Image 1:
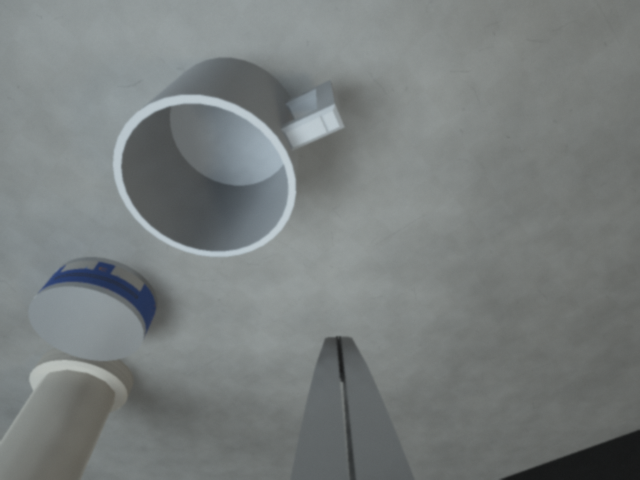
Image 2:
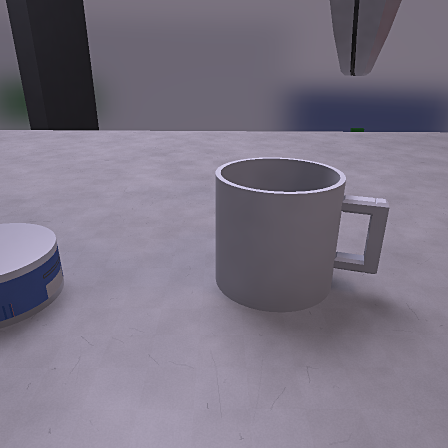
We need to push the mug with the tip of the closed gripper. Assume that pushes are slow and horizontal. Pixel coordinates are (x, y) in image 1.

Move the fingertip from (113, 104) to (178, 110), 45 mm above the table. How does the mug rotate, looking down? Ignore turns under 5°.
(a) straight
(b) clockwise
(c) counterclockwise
b
